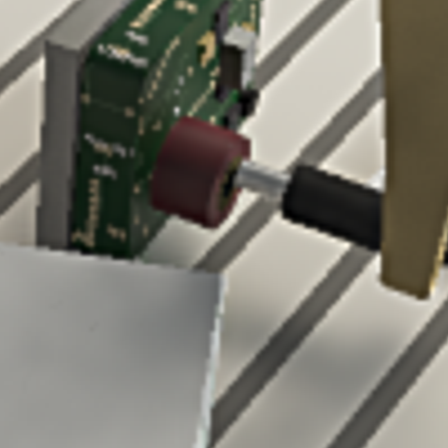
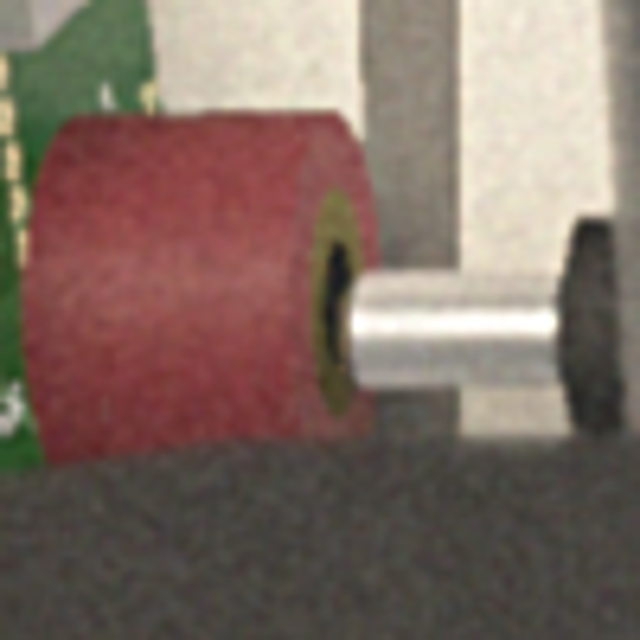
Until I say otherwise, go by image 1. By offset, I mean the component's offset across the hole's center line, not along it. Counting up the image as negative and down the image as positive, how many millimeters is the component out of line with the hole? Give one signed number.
-2.5 mm
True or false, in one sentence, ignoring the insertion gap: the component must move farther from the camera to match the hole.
True, it must move farther from the camera.
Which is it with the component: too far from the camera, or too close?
Too close to the camera, 2.2 mm.
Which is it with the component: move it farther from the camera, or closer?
Move it farther from the camera, 2.2 mm.
